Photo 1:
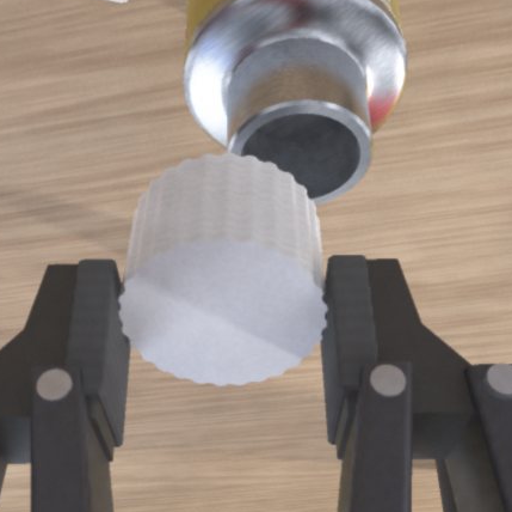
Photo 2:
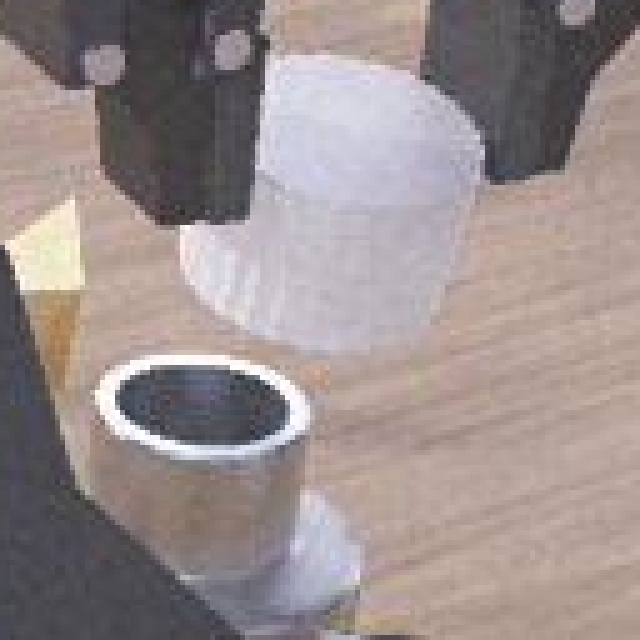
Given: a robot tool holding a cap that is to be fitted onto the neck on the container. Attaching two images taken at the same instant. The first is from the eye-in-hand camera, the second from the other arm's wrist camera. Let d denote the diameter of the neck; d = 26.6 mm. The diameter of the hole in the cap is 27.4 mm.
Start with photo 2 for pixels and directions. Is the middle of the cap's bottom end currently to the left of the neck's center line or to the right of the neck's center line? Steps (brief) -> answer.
Leading end at x=308, y=270, neck at x=202, y=403
Gap along the axis ≈ 15.5 mm
Pushed straight on, it lands at x=294, y=382
Its miss has a component of 89.7 px right
Scale that way ≈ 8.23 px/mm
Offset = 89.7 / 8.23 = 10.9 mm
Answer: right
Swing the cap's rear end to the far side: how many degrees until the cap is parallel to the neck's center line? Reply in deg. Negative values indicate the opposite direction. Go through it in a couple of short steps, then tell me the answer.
If it were straight, the cap would be seen about 65° from end-on
It's seen about 56° from end-on
Its rear end leans 65 - 56 = 9° to the near side, so its leading end points to the far side
Answer: 9
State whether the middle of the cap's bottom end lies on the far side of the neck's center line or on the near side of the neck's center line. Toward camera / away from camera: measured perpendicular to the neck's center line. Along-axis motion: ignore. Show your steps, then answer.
Photo 2: leading end at x=308, y=270, neck at x=202, y=403
Photo 1: leading end at x=226, y=232, neck at x=300, y=160
Let g be the gap along the axis, d the offset away from photo 2's camera, and s the offset to the right in photo 2
s ≈ 10.9 mm
In photo 2 it looks 17.3 mm out along the axis: 0.88 g + 0.48 d - 0.01 s = 17.3
In photo 1 it looks -13.5 mm across the axis (right is positive): -0.6 d - 0.8 s = -13.5
Solving: g = 15.4 mm, d = 8.0 mm
Answer: far side
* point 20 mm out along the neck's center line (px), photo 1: x=306, y=247
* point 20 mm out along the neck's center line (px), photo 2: x=217, y=256
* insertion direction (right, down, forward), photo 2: [-0.01, 0.86, 0.51]
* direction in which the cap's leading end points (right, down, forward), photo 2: [-0.09, 0.75, 0.66]
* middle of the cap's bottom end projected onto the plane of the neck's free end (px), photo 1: x=226, y=166
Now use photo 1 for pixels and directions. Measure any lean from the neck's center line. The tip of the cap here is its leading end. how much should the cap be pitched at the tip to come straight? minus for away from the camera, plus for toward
+11°
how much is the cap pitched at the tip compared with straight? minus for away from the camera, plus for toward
-11°
